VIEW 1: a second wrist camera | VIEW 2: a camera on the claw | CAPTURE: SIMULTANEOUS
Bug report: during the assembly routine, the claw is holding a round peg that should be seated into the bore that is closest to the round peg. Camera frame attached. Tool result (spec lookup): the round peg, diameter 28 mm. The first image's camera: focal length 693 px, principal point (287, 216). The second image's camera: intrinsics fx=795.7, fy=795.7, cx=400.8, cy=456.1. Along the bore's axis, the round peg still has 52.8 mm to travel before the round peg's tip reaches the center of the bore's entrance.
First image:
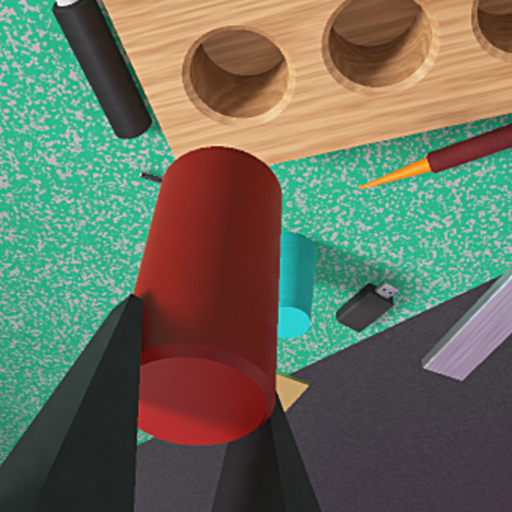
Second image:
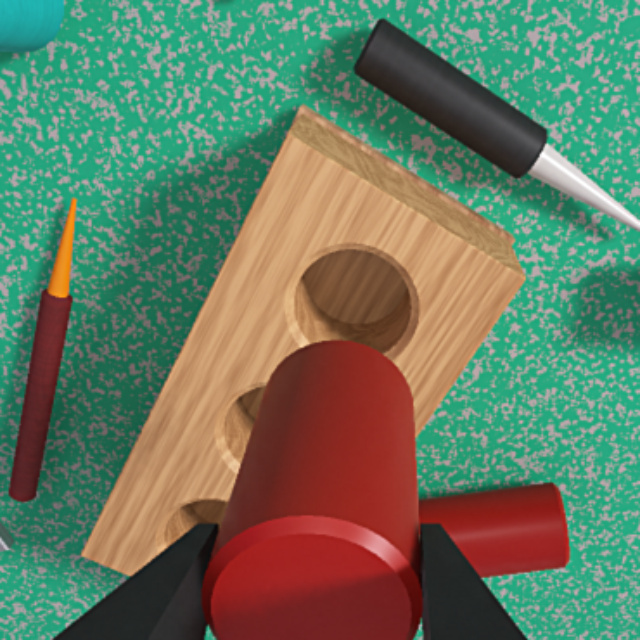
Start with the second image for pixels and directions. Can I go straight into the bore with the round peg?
Yes. It's lined up and straight, so push it straight in.
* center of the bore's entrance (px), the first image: (238, 78)
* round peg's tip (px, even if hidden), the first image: (222, 192)
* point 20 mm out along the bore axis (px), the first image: (233, 115)
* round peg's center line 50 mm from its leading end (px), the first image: (197, 368)
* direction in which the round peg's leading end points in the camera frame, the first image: [0.02, -0.65, 0.76]
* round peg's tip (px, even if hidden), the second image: (339, 406)
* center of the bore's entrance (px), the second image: (352, 310)
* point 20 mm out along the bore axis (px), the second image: (348, 341)
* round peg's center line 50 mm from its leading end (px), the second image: (316, 577)
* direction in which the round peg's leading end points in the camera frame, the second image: [-0.01, -0.51, 0.86]
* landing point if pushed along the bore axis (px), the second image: (352, 309)
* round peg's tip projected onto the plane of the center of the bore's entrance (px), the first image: (238, 79)
